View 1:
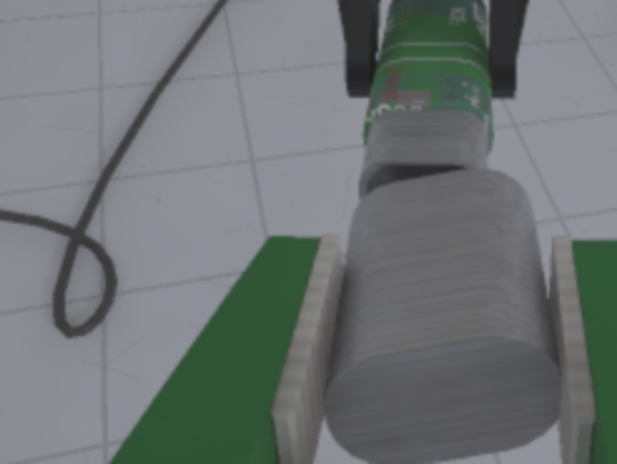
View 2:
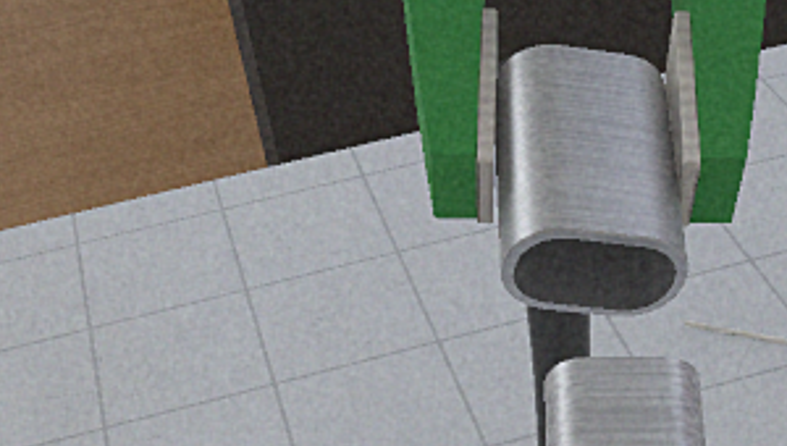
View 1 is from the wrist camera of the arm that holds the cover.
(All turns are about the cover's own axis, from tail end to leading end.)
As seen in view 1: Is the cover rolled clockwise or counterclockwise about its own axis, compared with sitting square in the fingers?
Counterclockwise
